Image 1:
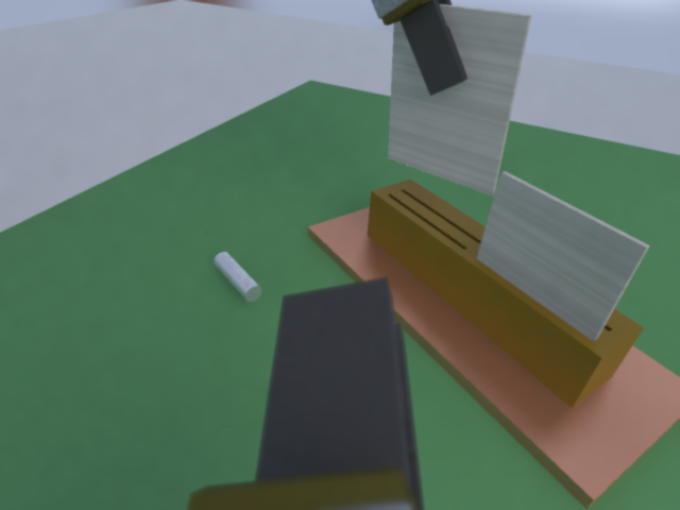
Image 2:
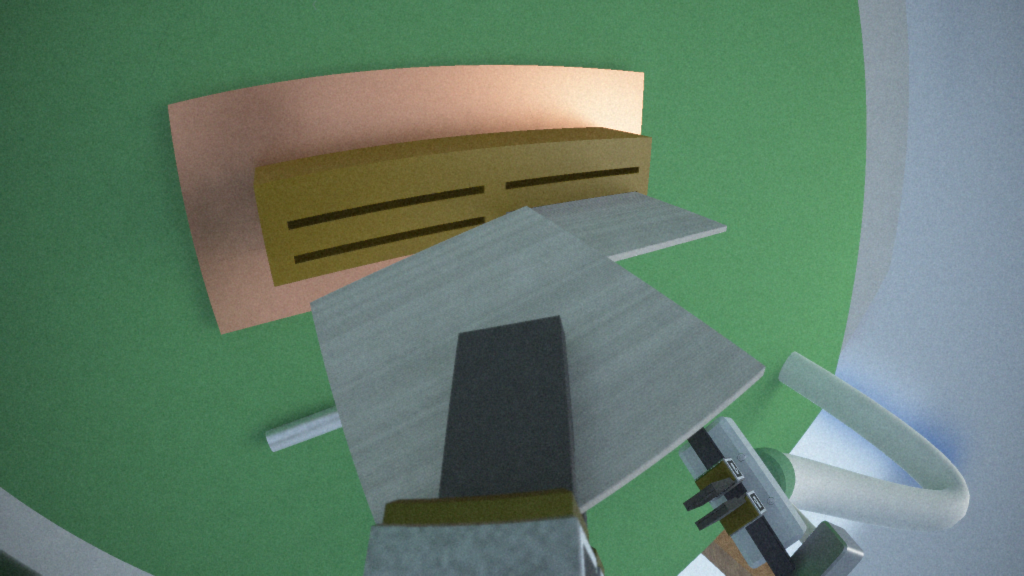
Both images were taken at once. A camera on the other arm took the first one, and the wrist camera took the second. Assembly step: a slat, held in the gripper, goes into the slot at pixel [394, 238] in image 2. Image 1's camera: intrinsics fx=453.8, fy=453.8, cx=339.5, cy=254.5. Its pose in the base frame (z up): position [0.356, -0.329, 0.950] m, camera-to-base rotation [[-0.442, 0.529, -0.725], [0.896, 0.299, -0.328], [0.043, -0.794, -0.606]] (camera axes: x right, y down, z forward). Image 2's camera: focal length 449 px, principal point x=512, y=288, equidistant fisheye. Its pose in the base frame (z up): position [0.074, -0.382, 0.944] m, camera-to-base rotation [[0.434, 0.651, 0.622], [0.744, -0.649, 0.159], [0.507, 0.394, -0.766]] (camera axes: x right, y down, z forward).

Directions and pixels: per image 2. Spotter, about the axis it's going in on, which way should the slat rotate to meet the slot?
Clockwise
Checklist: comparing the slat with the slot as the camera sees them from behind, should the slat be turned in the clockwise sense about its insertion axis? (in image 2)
Yes
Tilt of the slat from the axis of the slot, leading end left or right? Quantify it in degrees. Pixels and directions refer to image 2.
right, 2°
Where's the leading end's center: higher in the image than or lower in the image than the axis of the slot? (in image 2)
higher
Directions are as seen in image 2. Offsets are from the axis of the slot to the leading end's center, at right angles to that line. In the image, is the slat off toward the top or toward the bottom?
Top
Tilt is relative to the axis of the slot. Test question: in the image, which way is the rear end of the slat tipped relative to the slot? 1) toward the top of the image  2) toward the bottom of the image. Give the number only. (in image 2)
2
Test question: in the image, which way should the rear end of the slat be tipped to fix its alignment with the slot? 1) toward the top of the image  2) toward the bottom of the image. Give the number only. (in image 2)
1
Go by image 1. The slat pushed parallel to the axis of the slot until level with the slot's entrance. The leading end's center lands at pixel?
x=429, y=217
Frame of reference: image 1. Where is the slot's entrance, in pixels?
x=423, y=219
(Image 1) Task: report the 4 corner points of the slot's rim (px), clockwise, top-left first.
x=386, y=194, x=389, y=193, x=467, y=247, x=463, y=249
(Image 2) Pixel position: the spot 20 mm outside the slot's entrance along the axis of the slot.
x=414, y=259
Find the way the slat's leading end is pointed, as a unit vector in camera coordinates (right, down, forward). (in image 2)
[-0.48, -0.46, 0.75]
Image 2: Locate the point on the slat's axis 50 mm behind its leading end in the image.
x=512, y=363
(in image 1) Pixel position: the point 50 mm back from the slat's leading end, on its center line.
x=448, y=80
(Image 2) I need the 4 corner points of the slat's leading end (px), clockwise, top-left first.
x=311, y=301, x=524, y=206, x=525, y=213, x=315, y=308
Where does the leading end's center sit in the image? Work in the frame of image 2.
x=422, y=254
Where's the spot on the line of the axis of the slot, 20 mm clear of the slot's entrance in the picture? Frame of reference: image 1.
x=429, y=188
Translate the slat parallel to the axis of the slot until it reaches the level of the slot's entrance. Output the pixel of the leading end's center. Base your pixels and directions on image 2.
x=394, y=226
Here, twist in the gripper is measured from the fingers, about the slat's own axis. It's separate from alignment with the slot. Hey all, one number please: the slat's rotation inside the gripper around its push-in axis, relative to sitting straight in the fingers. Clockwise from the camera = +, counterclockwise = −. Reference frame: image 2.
6°
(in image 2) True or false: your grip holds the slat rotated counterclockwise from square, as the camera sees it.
False
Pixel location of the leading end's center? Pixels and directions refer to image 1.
x=437, y=175
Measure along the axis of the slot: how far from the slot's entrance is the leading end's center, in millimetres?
27 mm
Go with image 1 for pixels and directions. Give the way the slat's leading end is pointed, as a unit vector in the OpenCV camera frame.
[0.03, 0.79, 0.61]
